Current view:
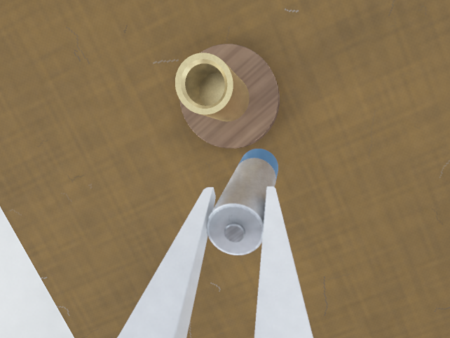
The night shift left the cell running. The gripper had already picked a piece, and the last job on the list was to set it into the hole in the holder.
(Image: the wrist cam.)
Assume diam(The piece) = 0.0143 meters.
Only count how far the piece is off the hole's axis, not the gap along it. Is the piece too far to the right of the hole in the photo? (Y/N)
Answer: Y

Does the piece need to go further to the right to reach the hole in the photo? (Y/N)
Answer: N

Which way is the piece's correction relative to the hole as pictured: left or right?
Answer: Left

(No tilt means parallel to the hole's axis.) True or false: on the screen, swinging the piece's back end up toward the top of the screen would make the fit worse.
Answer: False

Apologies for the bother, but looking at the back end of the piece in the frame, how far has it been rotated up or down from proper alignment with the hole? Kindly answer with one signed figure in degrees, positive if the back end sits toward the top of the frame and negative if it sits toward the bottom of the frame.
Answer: -15°

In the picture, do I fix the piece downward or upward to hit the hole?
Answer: Fix it upward in the picture.

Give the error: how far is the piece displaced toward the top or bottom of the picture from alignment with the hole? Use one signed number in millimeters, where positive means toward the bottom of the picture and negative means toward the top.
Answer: +31.2 mm
